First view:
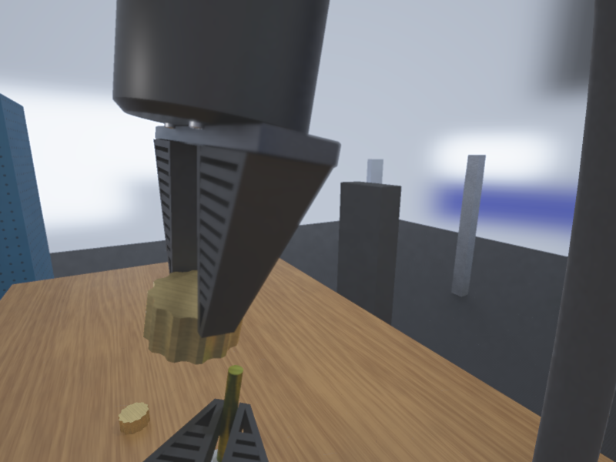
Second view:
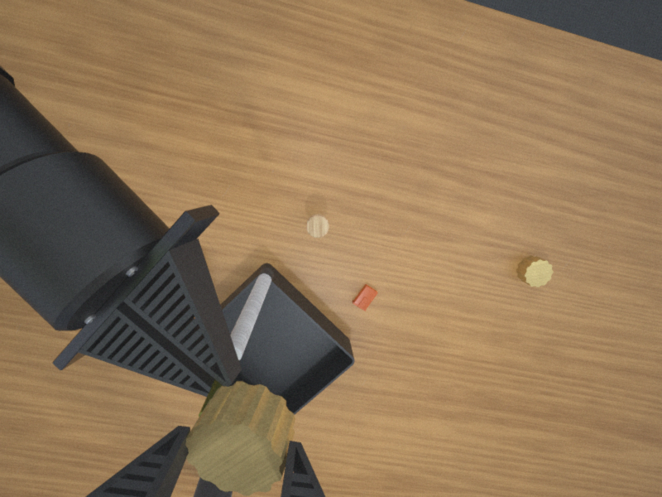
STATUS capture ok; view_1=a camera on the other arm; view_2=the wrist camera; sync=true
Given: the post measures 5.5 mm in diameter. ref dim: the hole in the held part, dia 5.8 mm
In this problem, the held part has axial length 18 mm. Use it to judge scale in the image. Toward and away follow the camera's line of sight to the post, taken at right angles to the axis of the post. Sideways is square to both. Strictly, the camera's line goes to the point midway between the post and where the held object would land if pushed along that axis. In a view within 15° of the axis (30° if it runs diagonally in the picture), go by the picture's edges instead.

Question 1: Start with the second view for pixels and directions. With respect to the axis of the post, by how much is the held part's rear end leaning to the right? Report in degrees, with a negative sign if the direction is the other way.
-7

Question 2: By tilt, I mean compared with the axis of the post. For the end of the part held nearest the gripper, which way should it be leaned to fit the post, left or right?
right

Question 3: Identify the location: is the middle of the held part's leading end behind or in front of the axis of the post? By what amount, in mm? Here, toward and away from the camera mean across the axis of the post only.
14 mm in front

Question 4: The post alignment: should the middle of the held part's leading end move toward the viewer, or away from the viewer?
Away
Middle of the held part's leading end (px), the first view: (194, 331)
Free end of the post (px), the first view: (235, 369)
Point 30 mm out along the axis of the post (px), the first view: (246, 293)
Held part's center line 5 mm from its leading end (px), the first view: (195, 321)
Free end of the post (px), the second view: (205, 416)
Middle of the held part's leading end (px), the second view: (251, 417)
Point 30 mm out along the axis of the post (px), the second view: (172, 490)
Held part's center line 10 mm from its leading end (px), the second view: (241, 439)
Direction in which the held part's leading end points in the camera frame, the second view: [0.14, -0.36, 0.92]
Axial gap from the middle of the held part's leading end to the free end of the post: 6 mm
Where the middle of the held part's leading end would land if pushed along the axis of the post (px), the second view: (255, 405)
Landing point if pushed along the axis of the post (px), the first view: (192, 345)

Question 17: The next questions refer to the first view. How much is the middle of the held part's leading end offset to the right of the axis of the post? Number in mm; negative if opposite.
-17

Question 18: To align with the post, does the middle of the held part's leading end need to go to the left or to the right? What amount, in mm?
17 mm right
